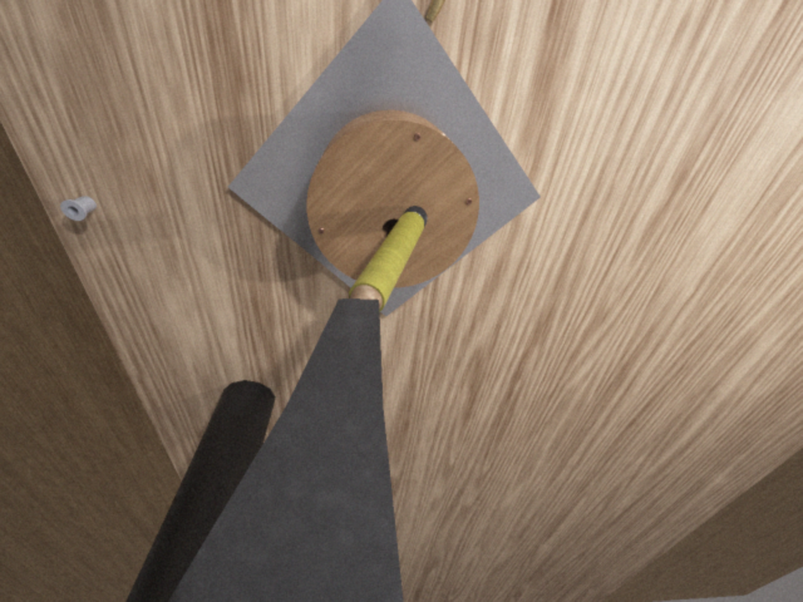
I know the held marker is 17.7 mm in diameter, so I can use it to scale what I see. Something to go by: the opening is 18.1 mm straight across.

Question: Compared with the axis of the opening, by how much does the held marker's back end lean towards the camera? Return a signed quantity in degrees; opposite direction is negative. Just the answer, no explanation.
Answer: 4.7
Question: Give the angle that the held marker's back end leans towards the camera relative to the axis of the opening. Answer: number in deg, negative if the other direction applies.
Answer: 4.7
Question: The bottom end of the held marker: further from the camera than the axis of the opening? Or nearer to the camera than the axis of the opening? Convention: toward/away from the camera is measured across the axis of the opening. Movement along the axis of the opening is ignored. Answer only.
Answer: nearer
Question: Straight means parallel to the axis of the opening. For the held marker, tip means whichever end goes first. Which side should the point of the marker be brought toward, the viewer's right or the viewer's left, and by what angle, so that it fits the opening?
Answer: The viewer's left, 17.4°
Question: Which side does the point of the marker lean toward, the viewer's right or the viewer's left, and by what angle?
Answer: The viewer's right, 17.4°
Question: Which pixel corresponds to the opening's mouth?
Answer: (393, 231)
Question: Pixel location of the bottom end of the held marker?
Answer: (415, 217)
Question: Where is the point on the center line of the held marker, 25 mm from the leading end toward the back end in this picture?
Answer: (408, 230)
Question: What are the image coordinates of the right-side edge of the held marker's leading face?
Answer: (426, 216)
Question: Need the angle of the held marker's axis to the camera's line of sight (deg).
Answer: 23.0
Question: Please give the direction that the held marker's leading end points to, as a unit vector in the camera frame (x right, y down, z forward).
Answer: [0.24, -0.54, 0.81]
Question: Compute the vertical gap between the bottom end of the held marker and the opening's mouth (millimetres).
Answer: 4.7
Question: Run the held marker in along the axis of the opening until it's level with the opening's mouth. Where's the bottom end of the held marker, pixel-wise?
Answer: (415, 215)
